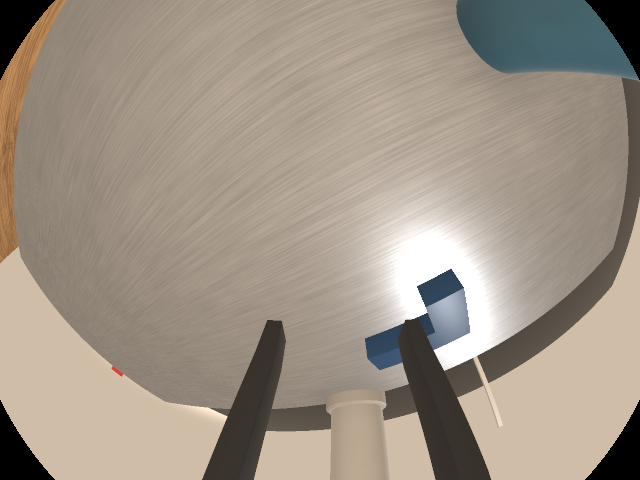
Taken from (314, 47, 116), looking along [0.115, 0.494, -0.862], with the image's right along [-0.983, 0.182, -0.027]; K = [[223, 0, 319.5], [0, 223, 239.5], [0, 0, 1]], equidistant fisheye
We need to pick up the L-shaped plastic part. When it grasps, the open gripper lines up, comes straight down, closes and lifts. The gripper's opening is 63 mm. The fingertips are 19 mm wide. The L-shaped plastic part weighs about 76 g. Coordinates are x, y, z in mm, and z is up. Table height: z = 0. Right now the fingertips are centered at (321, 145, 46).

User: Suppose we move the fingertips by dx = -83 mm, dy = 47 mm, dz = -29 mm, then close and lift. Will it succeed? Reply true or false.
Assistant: true
